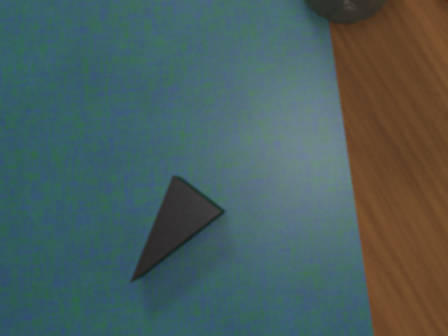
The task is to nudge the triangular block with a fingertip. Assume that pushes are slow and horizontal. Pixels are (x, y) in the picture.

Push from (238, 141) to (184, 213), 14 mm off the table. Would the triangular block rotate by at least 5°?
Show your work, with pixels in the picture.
In the picture, it goes mostly down.
The center of mass is at (179, 222).
The push's line passes through the center of mass.
Pushing down, through the center of mass, slides it with almost no turn.
Answer: No.
